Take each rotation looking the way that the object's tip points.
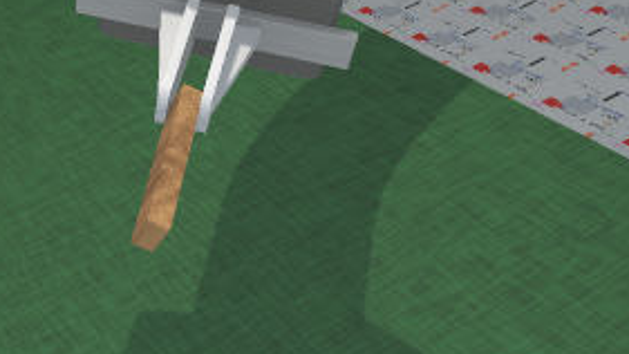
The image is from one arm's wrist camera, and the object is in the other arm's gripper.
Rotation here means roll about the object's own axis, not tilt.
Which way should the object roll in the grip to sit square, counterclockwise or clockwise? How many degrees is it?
18° clockwise
